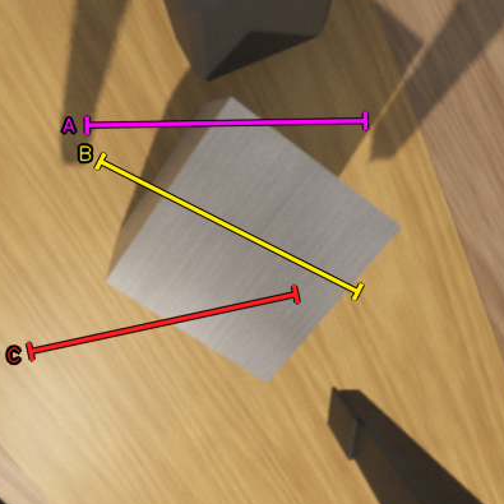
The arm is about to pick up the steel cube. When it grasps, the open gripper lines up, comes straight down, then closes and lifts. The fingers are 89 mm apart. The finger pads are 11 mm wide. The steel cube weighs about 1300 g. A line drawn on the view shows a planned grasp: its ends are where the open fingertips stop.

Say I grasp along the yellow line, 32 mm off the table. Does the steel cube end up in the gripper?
Yes.
